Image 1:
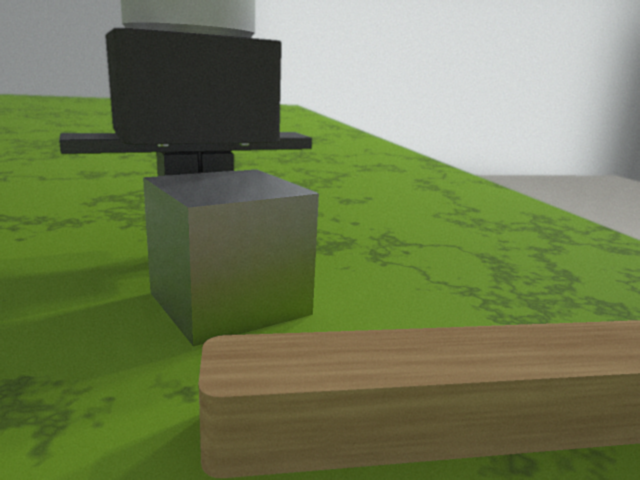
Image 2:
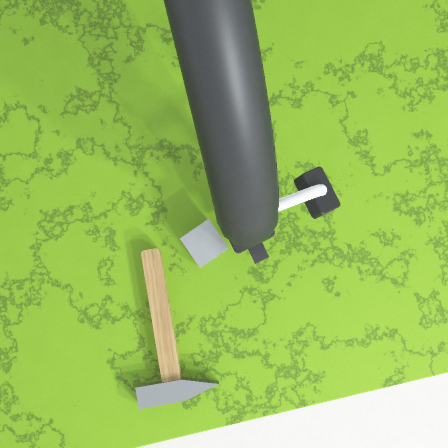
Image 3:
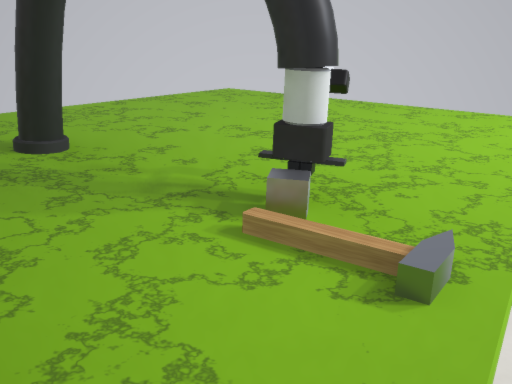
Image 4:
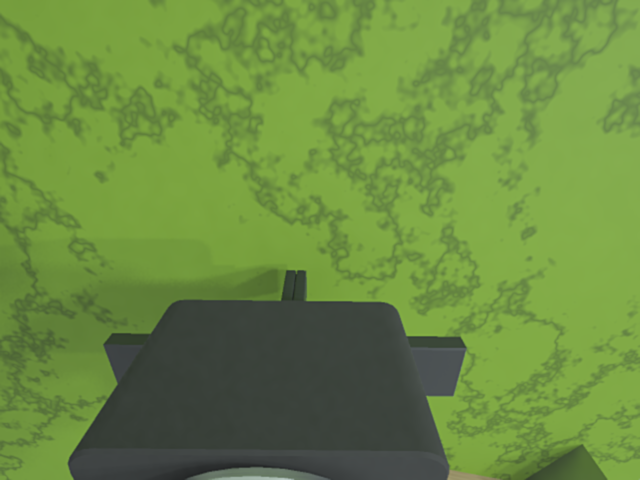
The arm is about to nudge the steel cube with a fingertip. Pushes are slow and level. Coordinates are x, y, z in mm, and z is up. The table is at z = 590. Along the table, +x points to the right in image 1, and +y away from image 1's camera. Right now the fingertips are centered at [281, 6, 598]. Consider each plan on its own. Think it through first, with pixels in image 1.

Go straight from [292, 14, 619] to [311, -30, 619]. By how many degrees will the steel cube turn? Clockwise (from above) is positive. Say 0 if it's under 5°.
Center of mass: [228, 246]
Path: [221, 192] to [249, 219]
Looking along the push, its line passes 12 mm left of the center of mass.
Pushing on the left turns it clockwise.
Answer: 18

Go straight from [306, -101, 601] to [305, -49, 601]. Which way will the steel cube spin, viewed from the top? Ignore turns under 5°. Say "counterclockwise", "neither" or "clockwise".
Center of mass: [228, 246]
Path: [195, 348] to [226, 277]
Looking along the push, its line passes 1 mm left of the center of mass.
The fingertip meets that side 34° from head-on, so it slides along it, and the force ends up left of the center of mass.
That turns it clockwise.
Answer: clockwise

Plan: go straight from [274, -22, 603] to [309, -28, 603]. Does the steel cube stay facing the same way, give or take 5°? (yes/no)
Center of mass: [228, 246]
Path: [164, 246] to [245, 255]
Looking along the push, its line passes 21 mm left of the center of mass.
Pushing on the left turns it clockwise.
Answer: no

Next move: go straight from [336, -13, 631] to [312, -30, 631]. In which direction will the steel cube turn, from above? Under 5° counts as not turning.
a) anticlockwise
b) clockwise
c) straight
Center of mass: [228, 246]
Path: [310, 184] to [249, 191]
Looking along the push, its line passes 12 mm right of the center of mass.
Pushing on the right turns it counterclockwise.
Answer: a
